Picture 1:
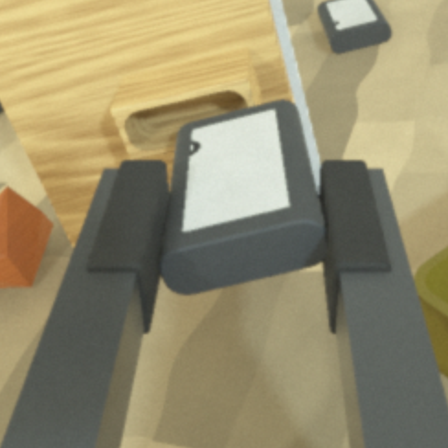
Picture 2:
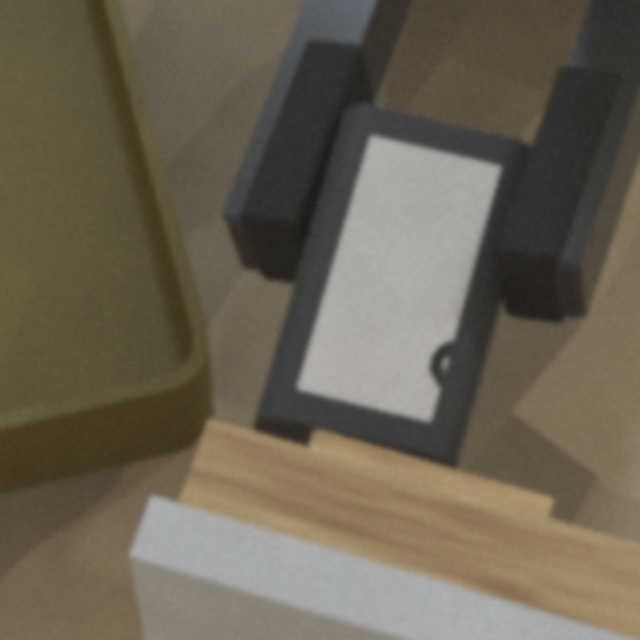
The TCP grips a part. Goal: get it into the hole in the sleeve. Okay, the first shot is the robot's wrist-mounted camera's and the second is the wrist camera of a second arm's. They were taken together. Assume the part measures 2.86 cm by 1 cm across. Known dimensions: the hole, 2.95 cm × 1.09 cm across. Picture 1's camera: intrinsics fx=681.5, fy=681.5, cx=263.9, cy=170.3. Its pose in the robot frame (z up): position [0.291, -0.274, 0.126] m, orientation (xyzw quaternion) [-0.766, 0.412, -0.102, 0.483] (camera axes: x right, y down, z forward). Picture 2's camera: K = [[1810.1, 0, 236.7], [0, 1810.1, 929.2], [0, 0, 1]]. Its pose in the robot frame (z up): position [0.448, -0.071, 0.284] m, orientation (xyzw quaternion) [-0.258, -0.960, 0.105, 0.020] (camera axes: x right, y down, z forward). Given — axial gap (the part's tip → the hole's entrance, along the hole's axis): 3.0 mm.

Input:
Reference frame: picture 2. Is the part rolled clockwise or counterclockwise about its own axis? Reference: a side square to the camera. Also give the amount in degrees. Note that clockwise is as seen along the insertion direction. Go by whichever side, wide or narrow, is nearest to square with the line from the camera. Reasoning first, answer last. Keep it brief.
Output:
Across its leading end, its midline runs from (255, 431) to (450, 479)
Square to the camera, that would run from (255, 427) to (449, 483)
So it's rolled about 5° clockwise
Answer: Clockwise, 5°

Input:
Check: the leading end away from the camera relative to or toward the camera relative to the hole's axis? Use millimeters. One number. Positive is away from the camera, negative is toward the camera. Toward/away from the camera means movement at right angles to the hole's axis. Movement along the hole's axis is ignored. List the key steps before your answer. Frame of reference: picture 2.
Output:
Picture 2: leading end at (352, 455), hole at (429, 486)
Picture 1: leading end at (239, 129), hole at (187, 121)
Let g be the gap along the axis, d the offset away from picture 2's camera, and s the offset to the right in picture 2
s ≈ -11.3 mm
In picture 2 it looks 0.8 mm out along the axis: 0.9 g - 0.44 d - 0.01 s = 0.8
In picture 1 it looks -0.3 mm out along the axis: 0.47 g + 0.76 d + 0.46 s = -0.3
Solving: g = 3.0 mm, d = 4.6 mm
Answer: 4.6

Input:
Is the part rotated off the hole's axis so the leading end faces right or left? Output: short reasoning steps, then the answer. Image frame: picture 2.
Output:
Leading end at (352, 455)
30 mm back along its center line: (407, 261)
If it were straight, that would be at (416, 267)
The difference has a component of 10.3 px left
At about 7.13 px/mm, that's 10.3 / 7.13 = 1.4 mm
Its rear end leans asin(1.4 / 30) = 3° that way, so its leading end points right
Answer: Right

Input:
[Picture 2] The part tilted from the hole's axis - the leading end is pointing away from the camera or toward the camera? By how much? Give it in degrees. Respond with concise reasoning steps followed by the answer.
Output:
Leading end at (352, 455)
30 mm back along its center line: (407, 261)
If it were straight, that would be at (416, 267)
The difference has a component of 3.1 px toward the camera
At about 4.06 px/mm, that's 3.1 / 4.06 = 0.8 mm
Its rear end leans asin(0.8 / 30) = 2° that way, so its leading end points away from the camera
Answer: Away, 2°

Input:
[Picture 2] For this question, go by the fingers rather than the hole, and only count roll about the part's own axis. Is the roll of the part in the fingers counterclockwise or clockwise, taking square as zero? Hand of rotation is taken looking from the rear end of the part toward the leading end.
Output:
Counterclockwise
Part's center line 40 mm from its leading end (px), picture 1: (242, 228)
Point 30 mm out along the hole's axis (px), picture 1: (174, 193)
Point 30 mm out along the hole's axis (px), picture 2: (492, 294)
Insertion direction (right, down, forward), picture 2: [-0.31, 0.93, -0.20]
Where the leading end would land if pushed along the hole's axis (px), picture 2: (346, 474)
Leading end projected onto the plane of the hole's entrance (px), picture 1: (239, 123)
